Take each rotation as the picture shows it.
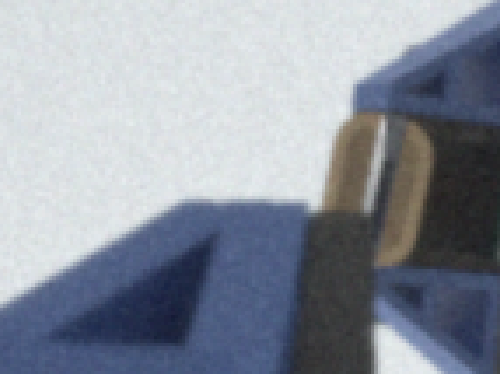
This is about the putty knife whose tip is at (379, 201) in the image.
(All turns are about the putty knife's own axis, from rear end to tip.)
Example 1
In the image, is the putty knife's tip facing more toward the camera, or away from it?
toward

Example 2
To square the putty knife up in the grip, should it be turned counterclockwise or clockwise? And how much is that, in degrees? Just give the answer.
7° counterclockwise

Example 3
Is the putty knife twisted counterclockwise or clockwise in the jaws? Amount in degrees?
7° clockwise
